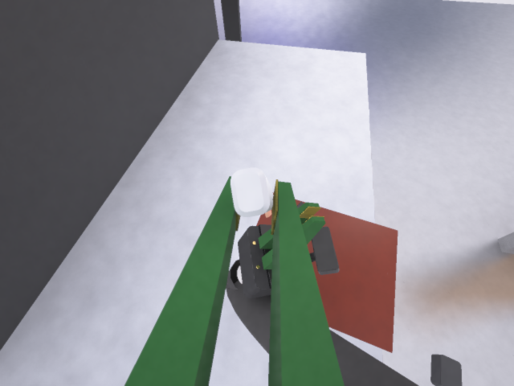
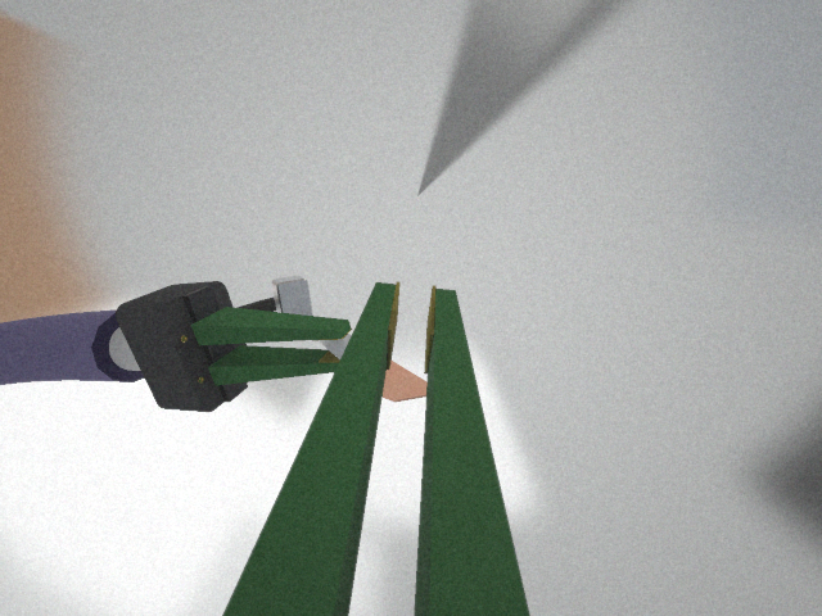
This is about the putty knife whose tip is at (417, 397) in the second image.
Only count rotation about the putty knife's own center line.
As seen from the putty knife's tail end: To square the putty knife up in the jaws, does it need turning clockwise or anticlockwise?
Clockwise

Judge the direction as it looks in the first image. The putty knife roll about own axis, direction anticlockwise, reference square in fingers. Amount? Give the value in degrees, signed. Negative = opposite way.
16

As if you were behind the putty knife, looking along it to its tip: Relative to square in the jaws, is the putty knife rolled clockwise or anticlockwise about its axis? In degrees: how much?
Anticlockwise, 16°

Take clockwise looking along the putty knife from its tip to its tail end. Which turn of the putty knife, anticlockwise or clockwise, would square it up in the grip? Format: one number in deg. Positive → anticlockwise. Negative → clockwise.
16
